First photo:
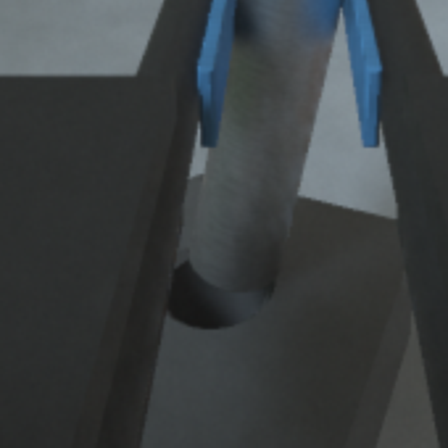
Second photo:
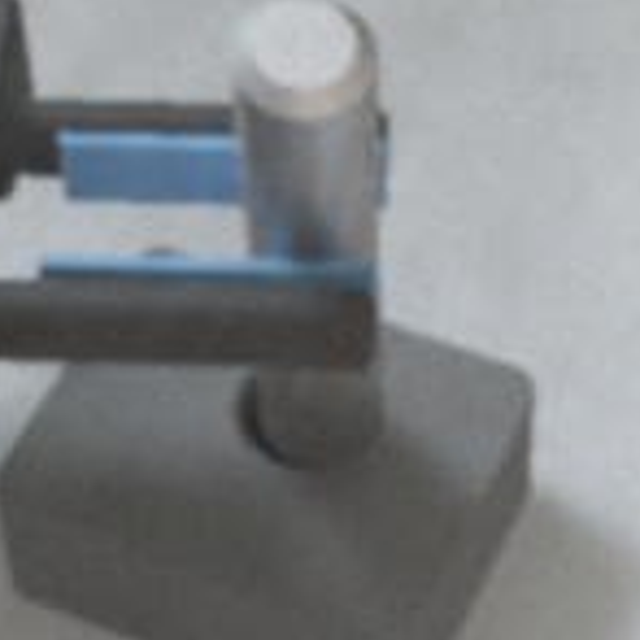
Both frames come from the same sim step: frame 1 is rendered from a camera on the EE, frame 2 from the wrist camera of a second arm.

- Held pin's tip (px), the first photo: (233, 268)
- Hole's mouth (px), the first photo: (215, 281)
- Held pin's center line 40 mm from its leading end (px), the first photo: (285, 22)
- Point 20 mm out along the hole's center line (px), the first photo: (210, 164)
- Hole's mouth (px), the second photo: (308, 408)
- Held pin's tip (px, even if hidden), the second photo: (320, 420)
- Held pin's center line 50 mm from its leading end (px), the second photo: (311, 199)
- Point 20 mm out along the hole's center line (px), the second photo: (304, 297)
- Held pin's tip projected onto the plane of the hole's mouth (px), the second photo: (321, 426)
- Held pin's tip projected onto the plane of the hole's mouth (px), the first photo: (233, 274)
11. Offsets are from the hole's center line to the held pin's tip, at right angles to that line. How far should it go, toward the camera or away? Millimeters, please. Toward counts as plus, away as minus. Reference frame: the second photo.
-2.6 mm
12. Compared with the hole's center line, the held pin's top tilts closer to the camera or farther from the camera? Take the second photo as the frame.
Closer
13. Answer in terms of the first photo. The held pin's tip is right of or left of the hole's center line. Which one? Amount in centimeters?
Right, 0.26 cm
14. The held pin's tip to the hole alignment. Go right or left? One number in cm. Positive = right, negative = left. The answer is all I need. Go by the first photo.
-0.26
